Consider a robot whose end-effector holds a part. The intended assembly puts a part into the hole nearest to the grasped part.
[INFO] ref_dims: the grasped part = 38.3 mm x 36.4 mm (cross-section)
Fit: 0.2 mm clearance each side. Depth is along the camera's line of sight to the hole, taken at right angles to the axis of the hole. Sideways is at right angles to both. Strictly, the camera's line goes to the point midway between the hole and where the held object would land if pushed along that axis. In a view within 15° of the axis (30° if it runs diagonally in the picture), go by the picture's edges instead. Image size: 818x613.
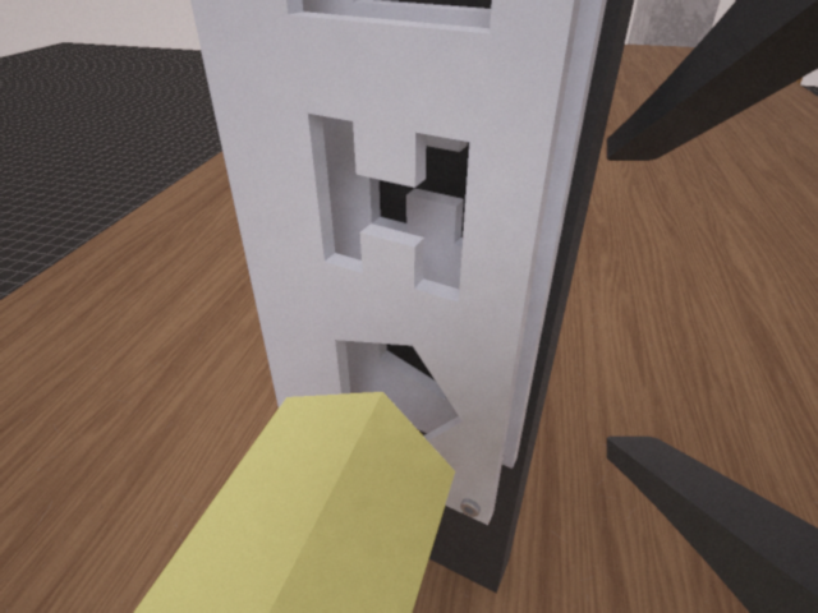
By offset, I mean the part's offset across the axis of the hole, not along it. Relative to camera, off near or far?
Near
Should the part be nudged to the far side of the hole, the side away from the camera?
Yes
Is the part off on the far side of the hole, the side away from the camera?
No
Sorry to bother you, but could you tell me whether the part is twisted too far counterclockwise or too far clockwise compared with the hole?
Counterclockwise
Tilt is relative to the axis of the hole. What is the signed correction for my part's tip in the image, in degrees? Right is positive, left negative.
8°
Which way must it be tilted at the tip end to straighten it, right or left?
right
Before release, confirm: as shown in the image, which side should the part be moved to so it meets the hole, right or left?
Left
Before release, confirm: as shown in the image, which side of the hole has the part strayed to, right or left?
Right
